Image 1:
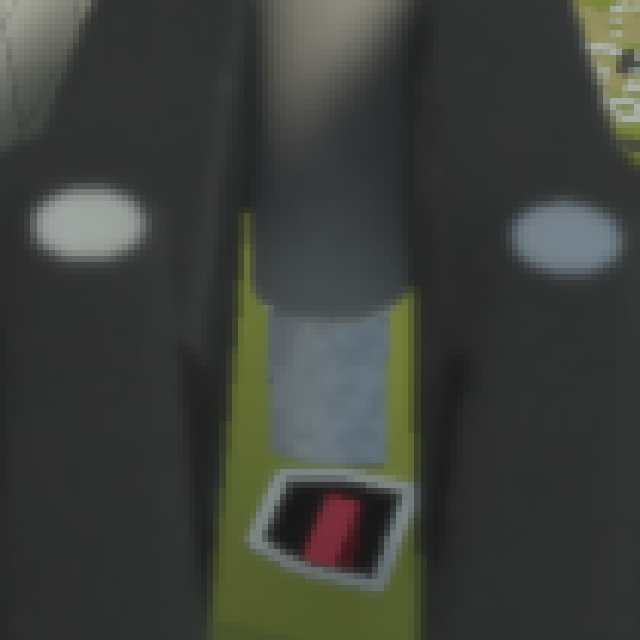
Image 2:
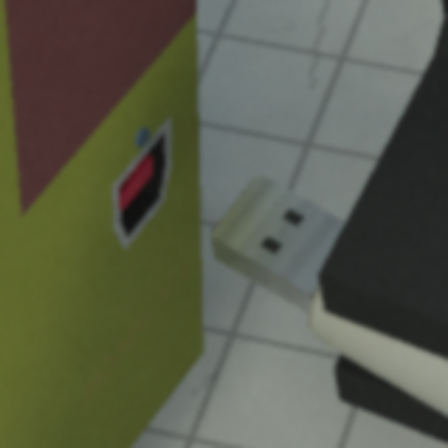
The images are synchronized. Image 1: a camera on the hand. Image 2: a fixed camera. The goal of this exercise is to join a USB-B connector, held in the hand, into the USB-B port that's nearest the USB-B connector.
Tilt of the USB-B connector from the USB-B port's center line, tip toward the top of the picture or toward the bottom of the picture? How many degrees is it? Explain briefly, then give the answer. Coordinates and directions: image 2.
Tip at (236, 222)
10 mm back along its center line: (323, 272)
If it were straight, that would be at (330, 259)
The difference has a component of 14.8 px toward the bottom of the picture
At about 10.74 px/mm, that's 14.8 / 10.74 = 1.4 mm
Its tail end leans asin(1.4 / 10) = 8° that way, so its tip points toward the top of the picture
Answer: up, 8°
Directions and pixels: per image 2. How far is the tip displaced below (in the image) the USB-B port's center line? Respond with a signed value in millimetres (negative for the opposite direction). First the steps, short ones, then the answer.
Tip at (236, 222), USB-B port at (142, 188)
Gap along the axis ≈ 9.8 mm
Pushed straight in, it lands at (146, 187)
Its miss has a component of 2.3 px toward the top of the picture
Scale that way ≈ 10.49 px/mm
Offset = 2.3 / 10.49 = 0.2 mm
Answer: -0.2
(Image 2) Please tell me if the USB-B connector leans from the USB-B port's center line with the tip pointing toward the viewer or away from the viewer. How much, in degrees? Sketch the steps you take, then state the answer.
If it were straight, the USB-B connector would be seen about 70° from end-on
It's seen about 69° from end-on
Its tail end leans 70 - 69 = 1° toward the viewer, so its tip points away from the viewer
Answer: away, 1°
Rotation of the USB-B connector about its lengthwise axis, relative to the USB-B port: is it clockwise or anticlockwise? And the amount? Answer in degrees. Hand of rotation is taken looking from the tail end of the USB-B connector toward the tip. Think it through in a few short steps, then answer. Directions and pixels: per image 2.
Across its tip, its midline runs from (211, 253) to (261, 192)
Matched to the USB-B port, that would run from (211, 247) to (261, 198)
So it's rolled about 14° anticlockwise
Answer: anticlockwise, 14°
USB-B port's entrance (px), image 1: (331, 522)
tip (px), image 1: (328, 430)
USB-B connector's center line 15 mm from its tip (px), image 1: (330, 240)
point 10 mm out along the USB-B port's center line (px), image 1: (338, 422)
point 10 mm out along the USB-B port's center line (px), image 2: (234, 224)
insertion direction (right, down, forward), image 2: [-0.88, -0.33, 0.34]
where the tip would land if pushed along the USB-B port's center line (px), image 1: (321, 528)
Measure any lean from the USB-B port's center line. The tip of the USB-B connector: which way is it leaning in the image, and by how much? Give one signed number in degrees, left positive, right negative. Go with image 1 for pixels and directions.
-2°
